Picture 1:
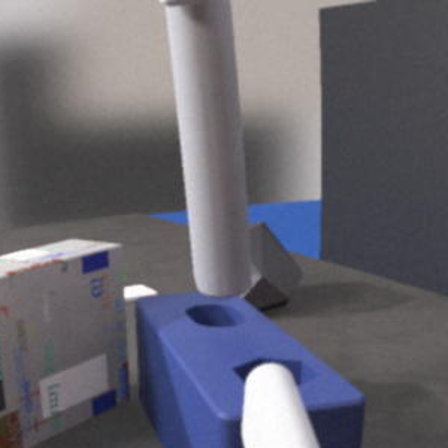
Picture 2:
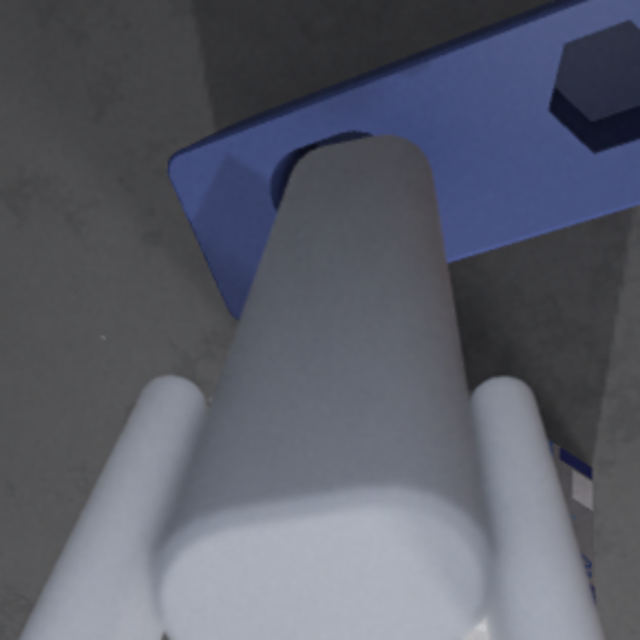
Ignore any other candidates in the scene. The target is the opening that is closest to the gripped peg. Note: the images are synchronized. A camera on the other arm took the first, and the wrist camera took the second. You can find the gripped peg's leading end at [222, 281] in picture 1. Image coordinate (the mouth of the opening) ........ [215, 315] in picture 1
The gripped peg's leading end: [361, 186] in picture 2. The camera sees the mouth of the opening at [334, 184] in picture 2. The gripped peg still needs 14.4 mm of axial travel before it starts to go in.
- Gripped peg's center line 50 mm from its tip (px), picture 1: [210, 134]
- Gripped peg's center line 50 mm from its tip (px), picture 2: [352, 279]
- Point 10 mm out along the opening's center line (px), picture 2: [322, 195]
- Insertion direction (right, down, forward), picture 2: [0.19, -0.44, 0.88]
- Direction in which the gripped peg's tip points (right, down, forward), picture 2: [0.01, -0.49, 0.87]
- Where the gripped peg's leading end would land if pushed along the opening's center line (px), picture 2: [375, 170]
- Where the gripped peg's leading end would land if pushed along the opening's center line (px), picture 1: [223, 322]
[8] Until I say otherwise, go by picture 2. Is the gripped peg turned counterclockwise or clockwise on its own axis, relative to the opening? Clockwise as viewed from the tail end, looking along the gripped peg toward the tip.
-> Clockwise
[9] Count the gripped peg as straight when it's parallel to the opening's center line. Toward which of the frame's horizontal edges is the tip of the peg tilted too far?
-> Toward the top edge
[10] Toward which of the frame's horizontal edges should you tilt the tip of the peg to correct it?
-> Toward the bottom edge
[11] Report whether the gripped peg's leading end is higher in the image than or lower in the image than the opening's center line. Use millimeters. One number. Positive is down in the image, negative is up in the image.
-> -3
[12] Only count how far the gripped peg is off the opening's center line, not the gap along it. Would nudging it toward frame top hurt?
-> Yes
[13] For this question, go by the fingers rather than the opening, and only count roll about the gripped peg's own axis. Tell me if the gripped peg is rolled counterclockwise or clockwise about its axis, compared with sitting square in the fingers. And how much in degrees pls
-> Counterclockwise, 11°
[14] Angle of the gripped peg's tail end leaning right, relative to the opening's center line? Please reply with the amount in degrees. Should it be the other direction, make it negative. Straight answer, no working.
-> 10
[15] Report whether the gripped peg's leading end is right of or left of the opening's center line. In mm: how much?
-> Right, 9 mm
